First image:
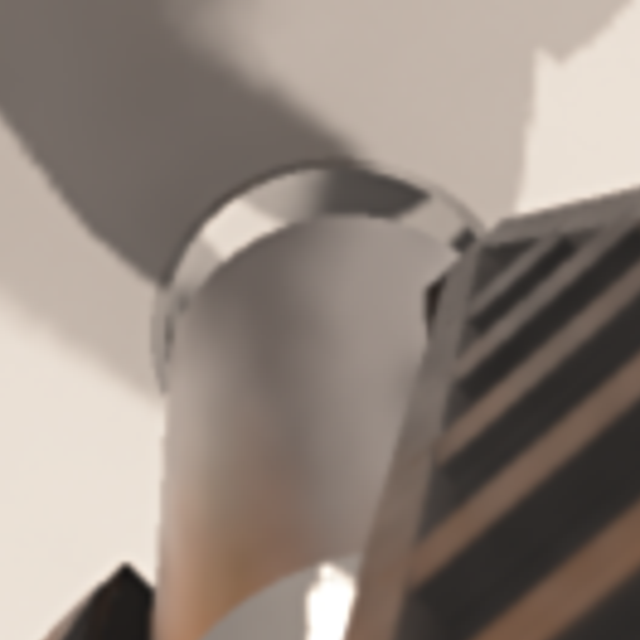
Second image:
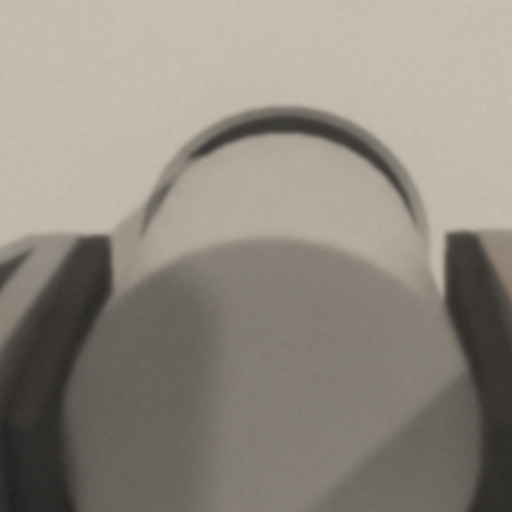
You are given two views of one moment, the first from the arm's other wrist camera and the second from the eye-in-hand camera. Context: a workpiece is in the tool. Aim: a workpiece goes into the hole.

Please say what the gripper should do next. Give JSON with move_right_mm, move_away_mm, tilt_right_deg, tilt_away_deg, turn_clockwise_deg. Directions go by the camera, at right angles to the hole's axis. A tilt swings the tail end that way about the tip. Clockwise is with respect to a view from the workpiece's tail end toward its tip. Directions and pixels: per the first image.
{"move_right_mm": 0.0, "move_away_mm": 0.1, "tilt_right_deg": 0, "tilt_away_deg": 0, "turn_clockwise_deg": 0}
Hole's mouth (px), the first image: (336, 337)
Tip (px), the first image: (343, 382)
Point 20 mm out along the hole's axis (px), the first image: (352, 441)
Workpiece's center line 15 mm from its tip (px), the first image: (356, 468)
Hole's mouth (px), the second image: (284, 251)
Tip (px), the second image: (282, 271)
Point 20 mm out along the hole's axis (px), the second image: (281, 295)
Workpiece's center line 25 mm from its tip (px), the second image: (278, 337)
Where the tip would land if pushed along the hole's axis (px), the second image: (284, 251)
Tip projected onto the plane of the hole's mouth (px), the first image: (335, 336)
